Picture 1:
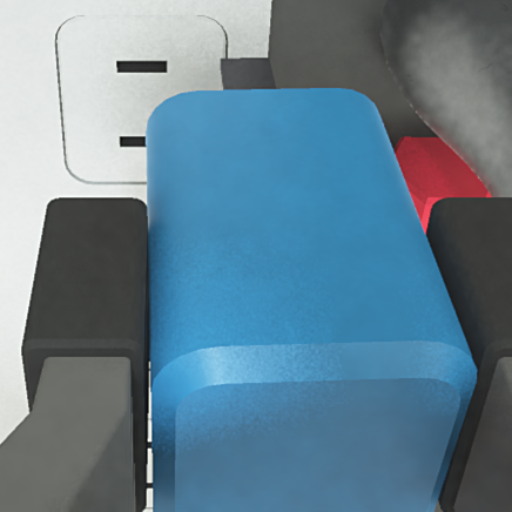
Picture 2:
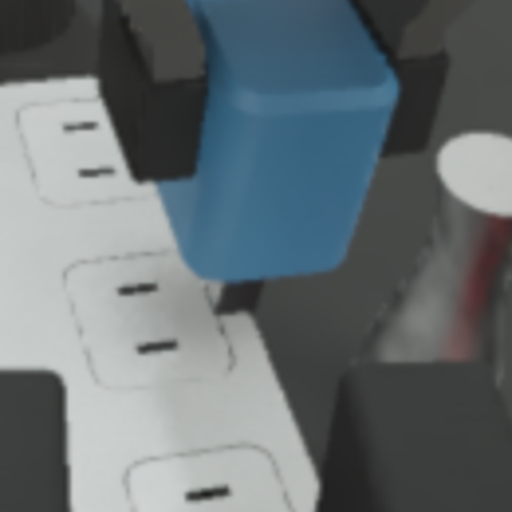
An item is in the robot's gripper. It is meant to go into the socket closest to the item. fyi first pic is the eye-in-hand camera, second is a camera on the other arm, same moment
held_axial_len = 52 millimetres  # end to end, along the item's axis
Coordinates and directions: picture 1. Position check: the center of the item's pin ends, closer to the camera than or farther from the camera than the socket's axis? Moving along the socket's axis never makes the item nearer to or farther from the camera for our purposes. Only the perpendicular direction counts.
closer
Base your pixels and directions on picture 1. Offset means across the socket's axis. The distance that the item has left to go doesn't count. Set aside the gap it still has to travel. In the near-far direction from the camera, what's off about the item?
It's too near the camera.
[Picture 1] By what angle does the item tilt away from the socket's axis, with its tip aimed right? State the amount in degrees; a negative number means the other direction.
-2
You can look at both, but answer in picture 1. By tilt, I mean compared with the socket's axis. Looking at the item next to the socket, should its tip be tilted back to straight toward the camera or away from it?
Its tip should be tilted back away from the camera.
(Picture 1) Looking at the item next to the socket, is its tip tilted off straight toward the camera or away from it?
Its tip is tilted off toward the camera.
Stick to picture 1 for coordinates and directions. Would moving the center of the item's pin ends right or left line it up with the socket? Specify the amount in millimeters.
13.5 mm left
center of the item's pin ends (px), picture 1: (241, 99)
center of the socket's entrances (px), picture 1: (142, 105)
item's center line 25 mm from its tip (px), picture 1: (265, 237)
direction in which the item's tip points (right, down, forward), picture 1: [-0.03, -0.56, 0.83]
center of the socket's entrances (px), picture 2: (147, 317)
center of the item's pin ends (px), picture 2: (223, 282)
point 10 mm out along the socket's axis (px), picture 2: (153, 274)
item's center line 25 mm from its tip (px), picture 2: (253, 171)
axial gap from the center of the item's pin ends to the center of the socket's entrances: 2.8 mm
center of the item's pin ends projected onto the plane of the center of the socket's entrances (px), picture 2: (221, 294)
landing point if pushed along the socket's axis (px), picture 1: (240, 88)
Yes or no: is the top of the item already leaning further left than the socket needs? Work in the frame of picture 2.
no
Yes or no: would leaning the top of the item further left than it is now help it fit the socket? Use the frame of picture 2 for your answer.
yes
